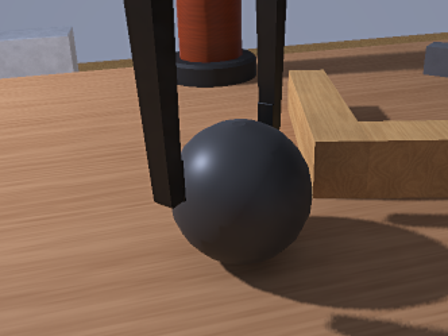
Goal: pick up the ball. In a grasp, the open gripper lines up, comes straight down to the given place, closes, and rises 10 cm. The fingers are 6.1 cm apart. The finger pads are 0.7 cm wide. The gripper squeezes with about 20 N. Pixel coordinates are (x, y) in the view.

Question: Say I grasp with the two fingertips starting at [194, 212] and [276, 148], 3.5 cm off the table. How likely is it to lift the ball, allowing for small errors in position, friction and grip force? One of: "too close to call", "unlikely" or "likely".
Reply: likely
